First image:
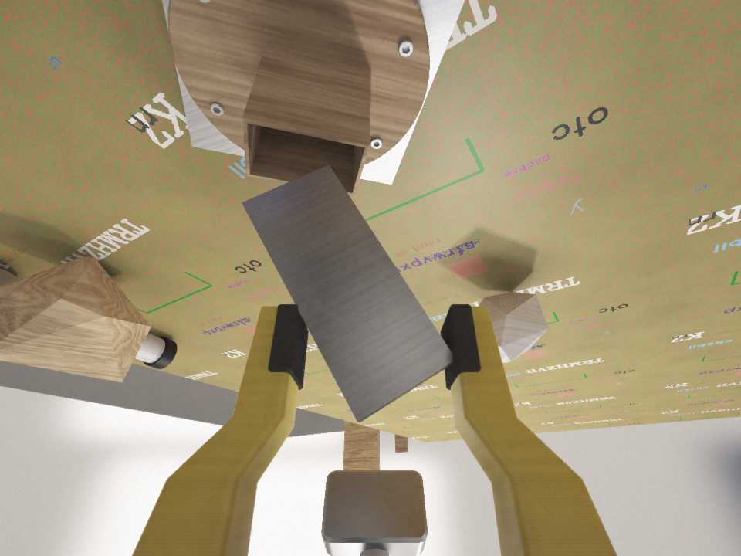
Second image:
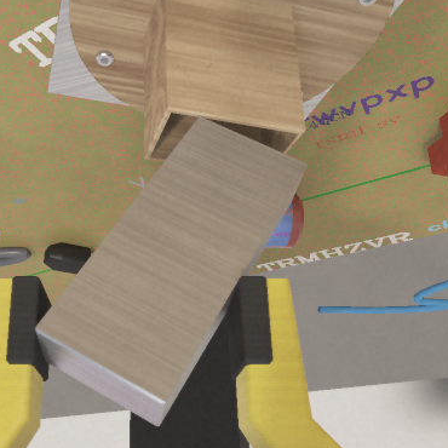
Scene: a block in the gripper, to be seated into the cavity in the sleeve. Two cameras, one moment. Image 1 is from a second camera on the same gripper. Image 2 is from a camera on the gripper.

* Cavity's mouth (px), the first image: (305, 161)
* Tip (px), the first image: (289, 195)
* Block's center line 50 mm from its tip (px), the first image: (371, 335)
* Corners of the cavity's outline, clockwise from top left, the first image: (247, 122), (365, 147), (352, 193), (249, 174)
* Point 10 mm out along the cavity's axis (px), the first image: (301, 185)
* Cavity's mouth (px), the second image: (221, 146)
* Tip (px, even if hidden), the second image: (247, 159)
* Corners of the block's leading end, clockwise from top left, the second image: (201, 117), (306, 163), (290, 199), (194, 155)
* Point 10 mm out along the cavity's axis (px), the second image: (223, 180)
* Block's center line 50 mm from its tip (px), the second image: (142, 313)
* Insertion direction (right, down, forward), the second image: [0.00, -0.94, 0.33]
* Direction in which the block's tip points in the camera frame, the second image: [0.51, -0.74, 0.44]
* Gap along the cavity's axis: 8 mm
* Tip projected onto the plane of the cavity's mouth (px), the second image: (245, 131)
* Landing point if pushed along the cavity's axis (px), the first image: (293, 177)
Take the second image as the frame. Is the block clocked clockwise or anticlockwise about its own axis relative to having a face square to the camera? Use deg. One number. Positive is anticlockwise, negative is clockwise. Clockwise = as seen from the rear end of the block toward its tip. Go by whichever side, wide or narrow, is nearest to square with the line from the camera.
13
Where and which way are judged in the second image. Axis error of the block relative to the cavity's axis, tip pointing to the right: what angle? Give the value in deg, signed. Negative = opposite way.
28
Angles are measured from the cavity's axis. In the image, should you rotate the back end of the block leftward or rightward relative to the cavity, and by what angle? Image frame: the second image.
Rightward, 28°
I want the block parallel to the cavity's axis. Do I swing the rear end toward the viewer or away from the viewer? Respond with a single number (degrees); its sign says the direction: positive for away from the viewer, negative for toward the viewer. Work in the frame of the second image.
18
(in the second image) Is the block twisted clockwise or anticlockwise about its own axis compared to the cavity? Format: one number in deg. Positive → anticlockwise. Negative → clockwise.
14
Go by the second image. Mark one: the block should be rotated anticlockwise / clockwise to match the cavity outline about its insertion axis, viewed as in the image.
clockwise
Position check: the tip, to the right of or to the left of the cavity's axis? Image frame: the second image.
Right
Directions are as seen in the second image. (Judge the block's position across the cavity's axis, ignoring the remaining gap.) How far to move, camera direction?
5 mm away from the camera.
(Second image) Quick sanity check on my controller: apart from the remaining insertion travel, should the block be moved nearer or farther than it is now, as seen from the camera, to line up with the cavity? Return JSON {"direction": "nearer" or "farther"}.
{"direction": "farther"}
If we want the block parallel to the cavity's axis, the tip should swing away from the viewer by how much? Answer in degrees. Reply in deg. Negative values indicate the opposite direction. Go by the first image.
1
